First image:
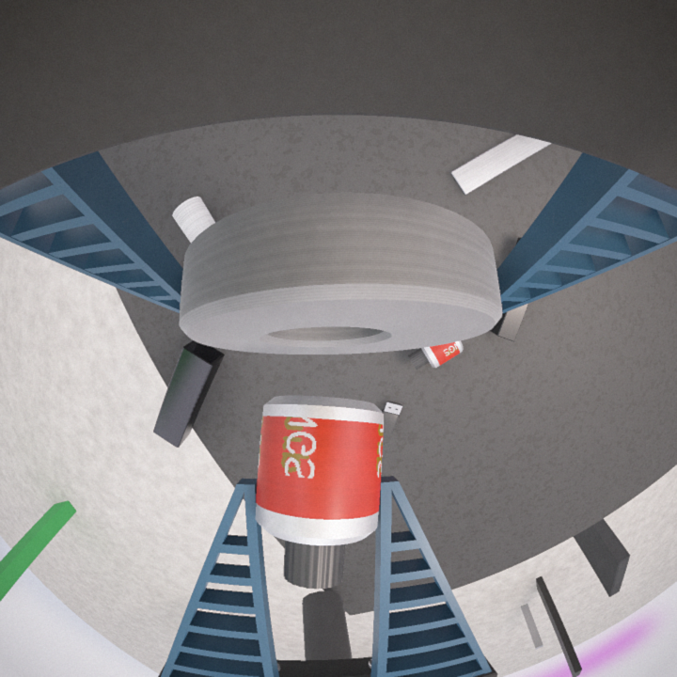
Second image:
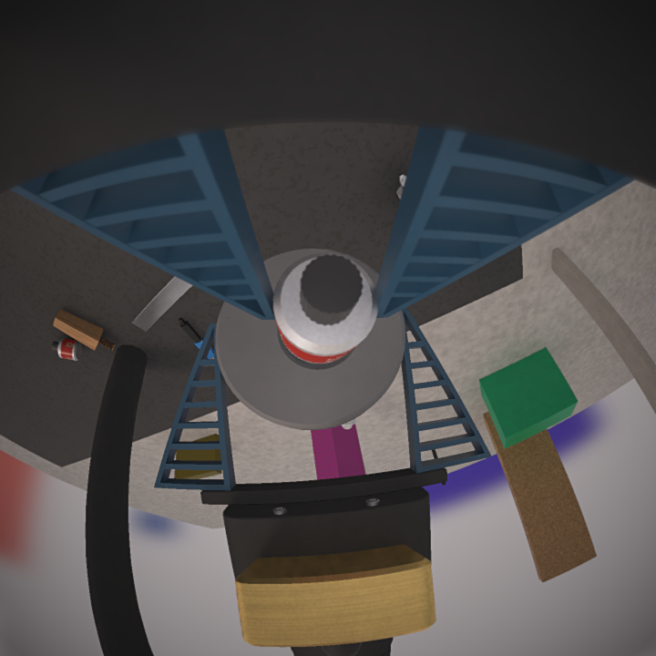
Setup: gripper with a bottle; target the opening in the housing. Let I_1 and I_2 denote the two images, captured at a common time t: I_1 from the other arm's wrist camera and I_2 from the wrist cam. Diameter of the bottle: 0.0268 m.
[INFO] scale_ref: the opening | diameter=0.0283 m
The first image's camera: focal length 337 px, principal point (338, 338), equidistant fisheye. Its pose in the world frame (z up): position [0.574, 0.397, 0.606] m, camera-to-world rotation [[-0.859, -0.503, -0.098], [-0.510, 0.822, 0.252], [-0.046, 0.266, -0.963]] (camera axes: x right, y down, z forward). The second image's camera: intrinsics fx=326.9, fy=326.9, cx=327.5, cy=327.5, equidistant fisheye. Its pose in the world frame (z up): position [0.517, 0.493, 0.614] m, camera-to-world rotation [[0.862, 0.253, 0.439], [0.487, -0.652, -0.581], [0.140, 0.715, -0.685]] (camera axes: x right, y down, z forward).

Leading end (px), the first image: (324, 402)
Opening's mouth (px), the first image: (325, 338)
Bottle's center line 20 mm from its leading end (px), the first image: (318, 491)
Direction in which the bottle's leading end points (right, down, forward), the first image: [0.06, -0.95, 0.29]
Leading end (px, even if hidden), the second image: (319, 324)
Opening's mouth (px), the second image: (318, 329)
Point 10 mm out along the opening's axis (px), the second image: (317, 319)
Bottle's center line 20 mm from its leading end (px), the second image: (324, 308)
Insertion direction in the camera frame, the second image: [0.01, 0.33, 0.94]
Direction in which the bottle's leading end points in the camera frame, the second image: [-0.09, 0.20, 0.98]
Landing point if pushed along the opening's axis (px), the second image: (320, 337)
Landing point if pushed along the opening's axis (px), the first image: (322, 336)
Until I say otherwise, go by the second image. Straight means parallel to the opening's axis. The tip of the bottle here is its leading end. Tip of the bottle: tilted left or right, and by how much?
Left by 5°
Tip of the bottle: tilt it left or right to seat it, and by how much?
Right by 5°
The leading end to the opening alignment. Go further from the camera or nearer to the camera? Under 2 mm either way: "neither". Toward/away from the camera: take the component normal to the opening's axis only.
Further
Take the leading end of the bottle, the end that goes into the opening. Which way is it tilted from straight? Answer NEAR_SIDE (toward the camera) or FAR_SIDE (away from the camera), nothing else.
FAR_SIDE
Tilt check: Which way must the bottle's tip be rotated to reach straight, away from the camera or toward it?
The tip must be rotated 9° toward the camera.
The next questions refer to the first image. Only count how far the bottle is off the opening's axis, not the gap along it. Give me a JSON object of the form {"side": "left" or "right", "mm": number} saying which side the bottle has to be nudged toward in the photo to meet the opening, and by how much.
{"side": "right", "mm": 0.7}
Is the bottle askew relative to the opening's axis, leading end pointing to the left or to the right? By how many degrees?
6° right
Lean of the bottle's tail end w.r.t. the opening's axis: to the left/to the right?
Left
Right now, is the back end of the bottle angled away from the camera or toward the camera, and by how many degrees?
Toward the camera, 8 degrees
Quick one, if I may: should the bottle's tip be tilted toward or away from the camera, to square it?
Toward
